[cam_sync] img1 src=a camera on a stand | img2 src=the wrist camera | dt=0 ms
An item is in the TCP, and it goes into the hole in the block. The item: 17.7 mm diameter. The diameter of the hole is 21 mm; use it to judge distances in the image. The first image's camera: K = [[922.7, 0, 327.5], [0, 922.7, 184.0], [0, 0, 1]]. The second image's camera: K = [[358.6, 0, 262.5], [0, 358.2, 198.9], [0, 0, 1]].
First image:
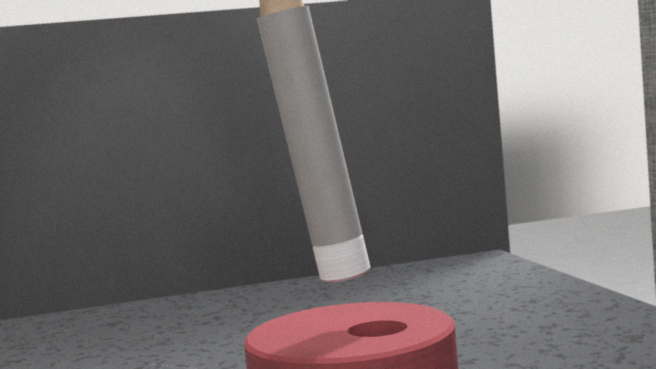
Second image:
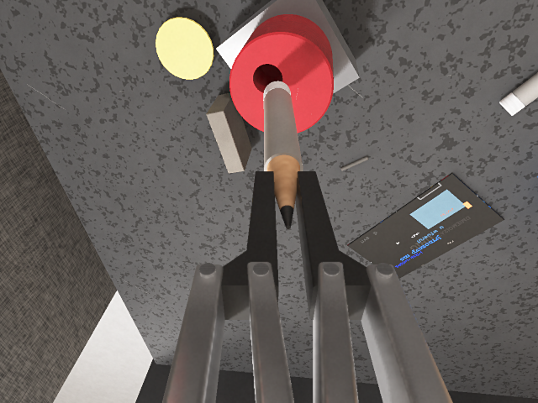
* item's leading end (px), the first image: (345, 274)
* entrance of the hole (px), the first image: (377, 328)
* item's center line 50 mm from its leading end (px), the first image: (311, 134)
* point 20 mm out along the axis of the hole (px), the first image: (371, 271)
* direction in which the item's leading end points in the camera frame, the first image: [0.23, 0.97, 0.12]
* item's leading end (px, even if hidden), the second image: (277, 94)
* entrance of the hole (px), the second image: (267, 79)
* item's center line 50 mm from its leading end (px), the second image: (279, 128)
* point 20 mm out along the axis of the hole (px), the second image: (263, 89)
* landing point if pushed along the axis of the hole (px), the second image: (280, 83)
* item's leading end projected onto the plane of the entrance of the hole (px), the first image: (351, 329)
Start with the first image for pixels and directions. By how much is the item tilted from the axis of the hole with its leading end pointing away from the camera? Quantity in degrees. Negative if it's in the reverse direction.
1.4
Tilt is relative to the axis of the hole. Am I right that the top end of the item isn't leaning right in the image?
Yes
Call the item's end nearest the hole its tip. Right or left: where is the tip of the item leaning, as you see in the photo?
right
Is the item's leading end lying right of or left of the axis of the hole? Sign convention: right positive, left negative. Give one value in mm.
-9.0
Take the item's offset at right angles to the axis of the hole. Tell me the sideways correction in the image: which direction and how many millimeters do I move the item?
Right, 9.0 mm
